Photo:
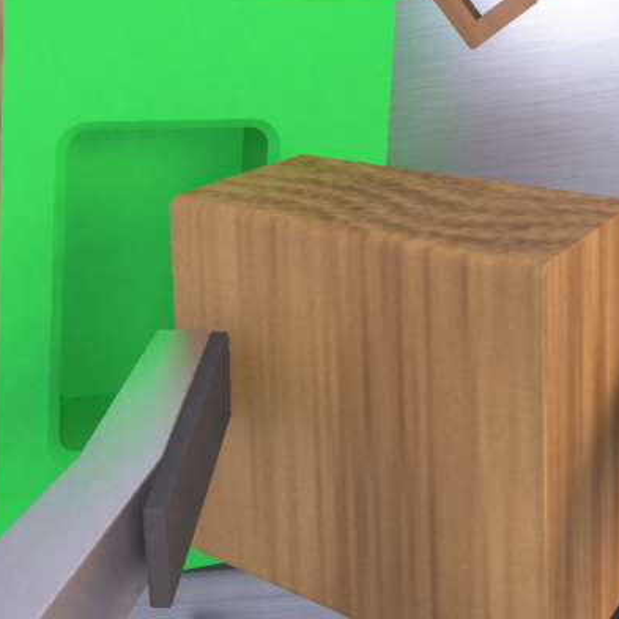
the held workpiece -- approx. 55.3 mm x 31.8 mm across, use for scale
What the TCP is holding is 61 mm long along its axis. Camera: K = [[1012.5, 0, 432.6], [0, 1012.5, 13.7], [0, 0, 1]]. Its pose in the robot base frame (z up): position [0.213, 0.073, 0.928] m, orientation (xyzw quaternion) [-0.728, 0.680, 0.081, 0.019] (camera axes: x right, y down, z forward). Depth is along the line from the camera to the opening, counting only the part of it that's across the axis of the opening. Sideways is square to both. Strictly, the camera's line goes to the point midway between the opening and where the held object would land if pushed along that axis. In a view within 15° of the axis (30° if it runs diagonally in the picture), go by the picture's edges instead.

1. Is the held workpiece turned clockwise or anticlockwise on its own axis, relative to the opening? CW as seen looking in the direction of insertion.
Anticlockwise
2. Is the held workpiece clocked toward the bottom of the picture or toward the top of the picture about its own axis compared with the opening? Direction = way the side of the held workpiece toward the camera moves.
Down
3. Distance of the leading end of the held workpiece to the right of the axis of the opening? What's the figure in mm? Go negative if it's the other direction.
9
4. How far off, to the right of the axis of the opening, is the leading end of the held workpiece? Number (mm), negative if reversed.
9
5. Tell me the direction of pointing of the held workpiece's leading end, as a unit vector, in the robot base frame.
[-0.07, 0.91, -0.41]
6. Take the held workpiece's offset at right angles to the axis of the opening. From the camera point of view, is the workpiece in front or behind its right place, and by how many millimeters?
Behind, 4 mm
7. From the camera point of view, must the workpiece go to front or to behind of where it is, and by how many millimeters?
To front, 4 mm
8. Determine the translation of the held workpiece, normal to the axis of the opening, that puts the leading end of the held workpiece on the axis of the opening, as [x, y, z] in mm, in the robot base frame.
[-0.2, 8.4, 5.0]
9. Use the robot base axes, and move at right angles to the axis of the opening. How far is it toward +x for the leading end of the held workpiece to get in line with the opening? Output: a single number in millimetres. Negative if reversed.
0
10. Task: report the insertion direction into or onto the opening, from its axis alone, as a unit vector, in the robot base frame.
[0.00, 0.51, -0.86]
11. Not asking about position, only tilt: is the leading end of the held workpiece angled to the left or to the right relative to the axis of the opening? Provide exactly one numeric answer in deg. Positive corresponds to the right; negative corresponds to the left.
-33
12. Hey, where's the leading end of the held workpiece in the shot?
(250, 338)
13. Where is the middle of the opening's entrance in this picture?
(167, 290)
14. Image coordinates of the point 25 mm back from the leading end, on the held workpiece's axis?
(374, 373)
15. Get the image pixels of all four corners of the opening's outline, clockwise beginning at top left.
(68, 133), (271, 128), (256, 432), (58, 460)
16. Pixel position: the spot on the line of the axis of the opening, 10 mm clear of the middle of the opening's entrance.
(175, 311)
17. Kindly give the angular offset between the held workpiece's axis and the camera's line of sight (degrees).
50 deg
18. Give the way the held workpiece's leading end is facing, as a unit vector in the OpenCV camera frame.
[-0.84, -0.03, 0.54]
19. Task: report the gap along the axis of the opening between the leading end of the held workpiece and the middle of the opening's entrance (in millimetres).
25 mm
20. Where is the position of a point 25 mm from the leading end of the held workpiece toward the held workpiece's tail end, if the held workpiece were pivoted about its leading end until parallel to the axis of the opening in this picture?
(288, 410)
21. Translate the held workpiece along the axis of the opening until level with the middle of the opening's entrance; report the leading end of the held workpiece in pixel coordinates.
(221, 285)
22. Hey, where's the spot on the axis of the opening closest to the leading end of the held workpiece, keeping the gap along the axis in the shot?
(189, 346)
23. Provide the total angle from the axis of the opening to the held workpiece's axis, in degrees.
35 deg
